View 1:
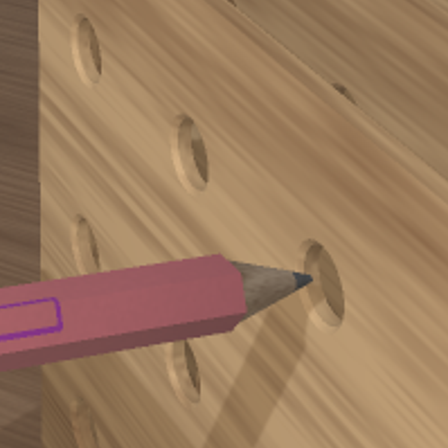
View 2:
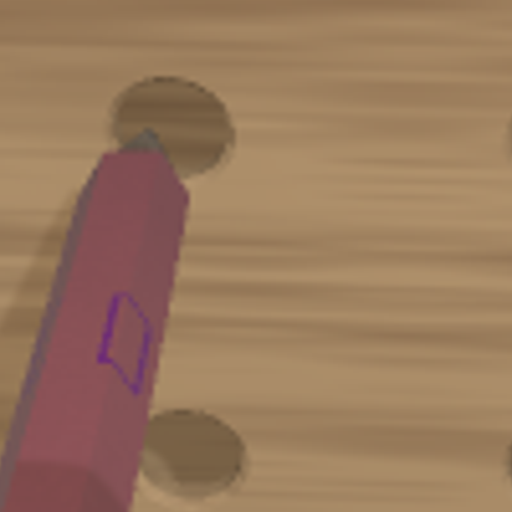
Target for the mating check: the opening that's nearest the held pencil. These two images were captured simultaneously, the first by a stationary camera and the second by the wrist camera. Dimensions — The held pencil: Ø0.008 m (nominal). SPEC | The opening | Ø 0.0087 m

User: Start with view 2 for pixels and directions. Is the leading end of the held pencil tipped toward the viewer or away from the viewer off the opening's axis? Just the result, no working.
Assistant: away

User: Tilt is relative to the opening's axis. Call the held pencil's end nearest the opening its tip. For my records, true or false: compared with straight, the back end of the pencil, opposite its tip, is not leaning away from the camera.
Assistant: True

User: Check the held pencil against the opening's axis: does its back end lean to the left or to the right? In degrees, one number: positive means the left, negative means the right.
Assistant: -1.9
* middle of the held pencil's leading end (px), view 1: (310, 278)
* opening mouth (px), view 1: (319, 286)
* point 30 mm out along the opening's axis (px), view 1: (51, 346)
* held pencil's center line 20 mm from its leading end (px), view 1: (143, 306)
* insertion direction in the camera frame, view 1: [0.95, -0.17, 0.26]
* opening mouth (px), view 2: (169, 135)
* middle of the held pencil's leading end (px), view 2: (149, 134)
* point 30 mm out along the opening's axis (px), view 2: (94, 381)
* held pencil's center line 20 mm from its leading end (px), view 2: (118, 260)
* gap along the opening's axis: 0.2 mm
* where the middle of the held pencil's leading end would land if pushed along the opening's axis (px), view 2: (149, 132)
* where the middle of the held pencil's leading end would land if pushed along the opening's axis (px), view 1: (312, 278)

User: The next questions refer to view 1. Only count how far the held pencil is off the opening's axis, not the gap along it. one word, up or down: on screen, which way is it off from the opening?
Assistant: up

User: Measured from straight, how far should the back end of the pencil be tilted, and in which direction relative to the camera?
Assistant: 7.0°, away from the camera

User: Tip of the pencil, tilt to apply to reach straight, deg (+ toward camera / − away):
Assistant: 7.0°
